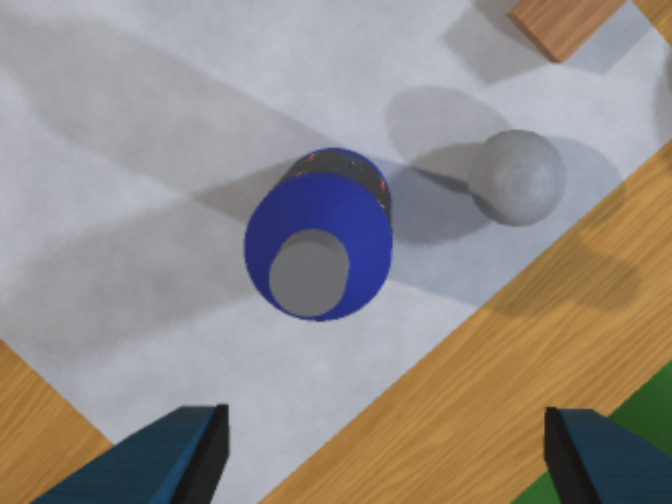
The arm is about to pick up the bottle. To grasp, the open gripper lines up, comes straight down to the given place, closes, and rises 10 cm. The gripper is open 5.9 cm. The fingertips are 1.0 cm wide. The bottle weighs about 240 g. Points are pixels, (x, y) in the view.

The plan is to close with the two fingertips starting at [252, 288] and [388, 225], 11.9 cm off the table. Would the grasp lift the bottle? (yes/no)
yes
